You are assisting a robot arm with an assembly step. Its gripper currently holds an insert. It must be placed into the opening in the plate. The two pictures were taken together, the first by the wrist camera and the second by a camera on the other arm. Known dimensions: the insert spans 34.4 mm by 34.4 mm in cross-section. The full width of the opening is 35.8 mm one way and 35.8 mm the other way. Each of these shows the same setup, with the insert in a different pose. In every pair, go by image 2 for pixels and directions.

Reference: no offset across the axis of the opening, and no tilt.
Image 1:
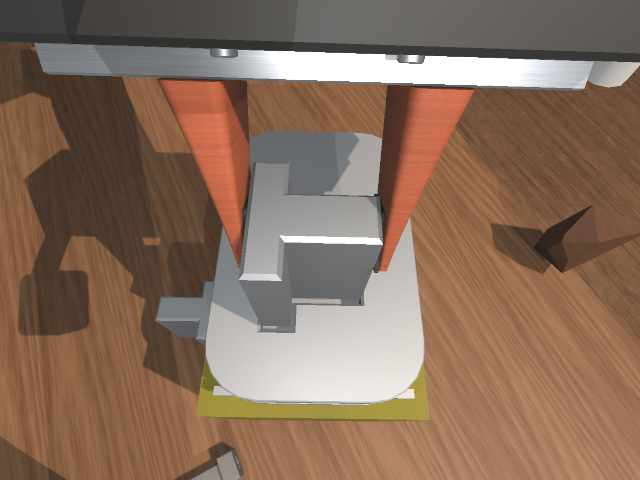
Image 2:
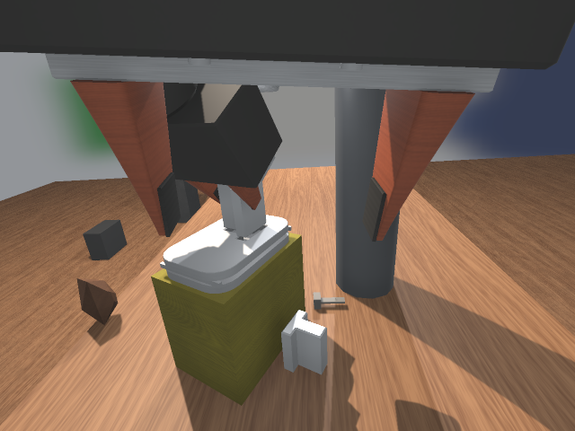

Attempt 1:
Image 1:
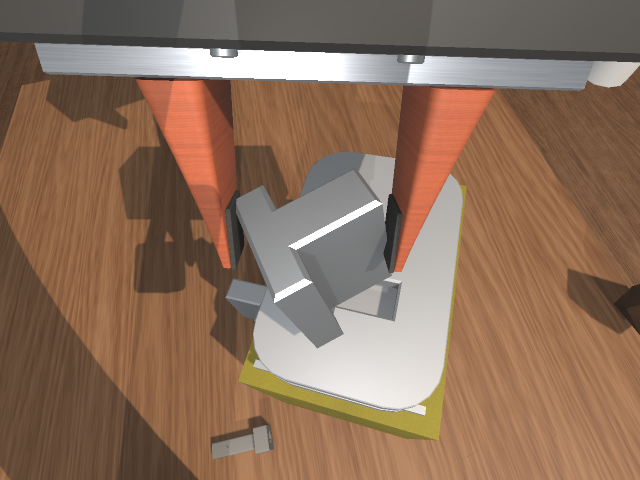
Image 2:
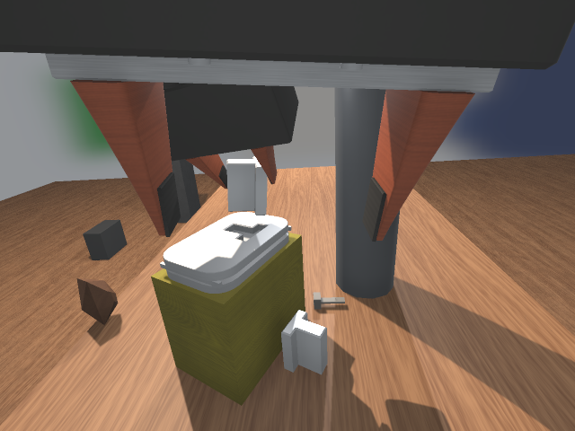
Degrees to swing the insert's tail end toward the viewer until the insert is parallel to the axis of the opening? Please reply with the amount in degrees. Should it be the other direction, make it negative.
-5
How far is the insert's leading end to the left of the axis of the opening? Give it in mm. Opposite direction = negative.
-6.3
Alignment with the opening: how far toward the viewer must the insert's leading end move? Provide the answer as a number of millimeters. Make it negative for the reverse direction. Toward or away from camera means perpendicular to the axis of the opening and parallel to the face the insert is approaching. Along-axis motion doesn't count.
2.4
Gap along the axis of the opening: 20.2 mm

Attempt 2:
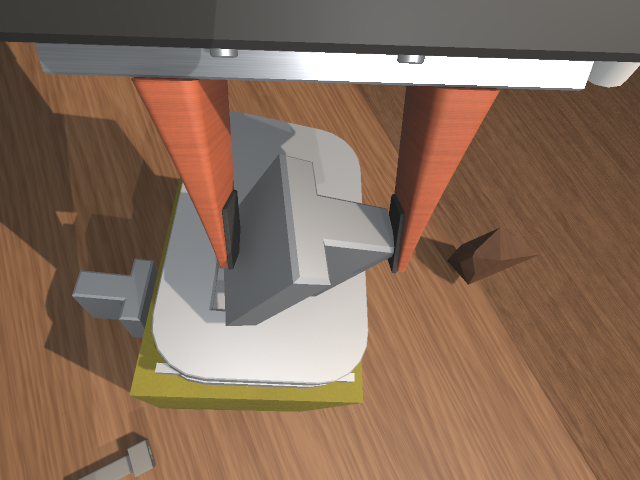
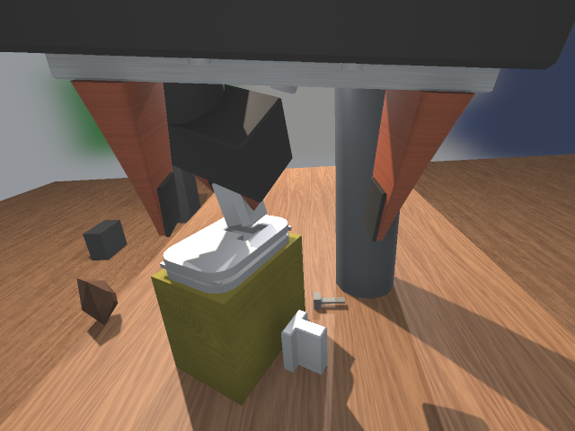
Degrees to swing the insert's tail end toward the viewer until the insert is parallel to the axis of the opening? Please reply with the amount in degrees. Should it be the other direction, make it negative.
10
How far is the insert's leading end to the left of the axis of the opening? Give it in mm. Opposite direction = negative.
-3.9
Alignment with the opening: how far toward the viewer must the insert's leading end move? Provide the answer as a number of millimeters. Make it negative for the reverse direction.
5.0
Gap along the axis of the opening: 4.7 mm
